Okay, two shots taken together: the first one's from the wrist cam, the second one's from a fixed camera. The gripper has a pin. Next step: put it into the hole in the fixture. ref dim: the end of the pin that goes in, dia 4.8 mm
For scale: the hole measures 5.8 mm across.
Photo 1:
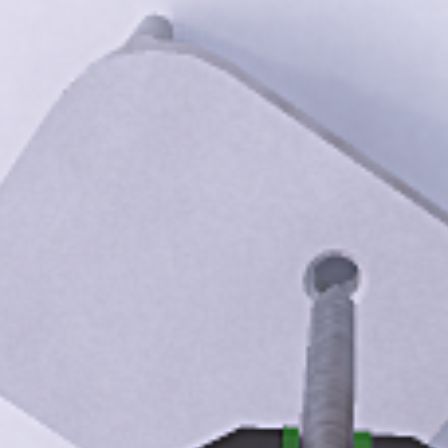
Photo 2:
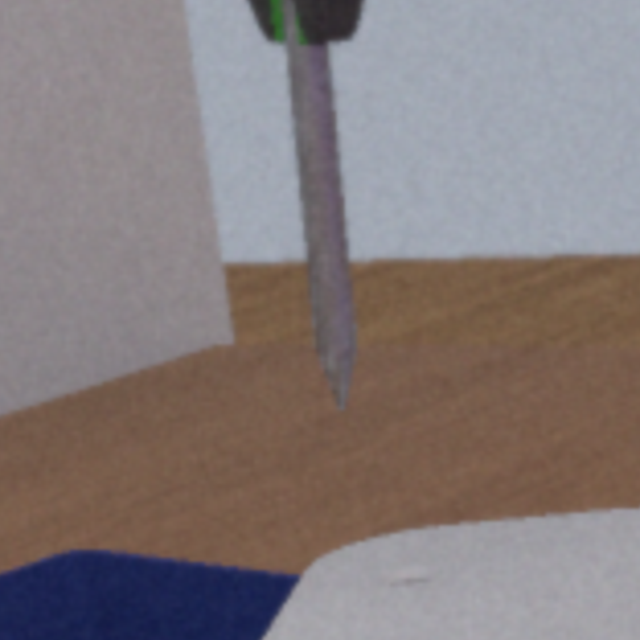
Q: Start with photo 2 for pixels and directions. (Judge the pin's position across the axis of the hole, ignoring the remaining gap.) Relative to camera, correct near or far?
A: Far
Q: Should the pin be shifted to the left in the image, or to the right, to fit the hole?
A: It should be shifted to the right.
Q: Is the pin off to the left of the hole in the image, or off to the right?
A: It's off to the left.
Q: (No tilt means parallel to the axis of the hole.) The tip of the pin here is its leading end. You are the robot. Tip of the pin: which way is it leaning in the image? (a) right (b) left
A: b
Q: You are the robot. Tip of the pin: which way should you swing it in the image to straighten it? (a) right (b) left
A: a
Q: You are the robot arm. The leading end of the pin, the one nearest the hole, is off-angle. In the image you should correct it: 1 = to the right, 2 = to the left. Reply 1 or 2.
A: 1
